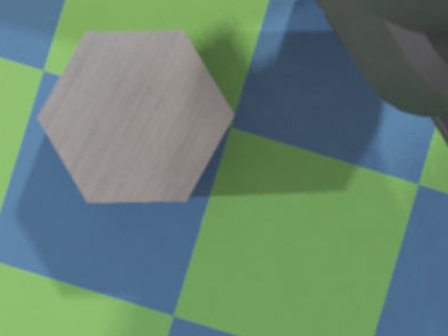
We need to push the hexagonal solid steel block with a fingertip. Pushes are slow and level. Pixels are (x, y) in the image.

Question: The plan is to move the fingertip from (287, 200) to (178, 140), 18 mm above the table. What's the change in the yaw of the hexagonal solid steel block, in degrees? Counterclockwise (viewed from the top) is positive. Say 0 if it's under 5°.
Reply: 0
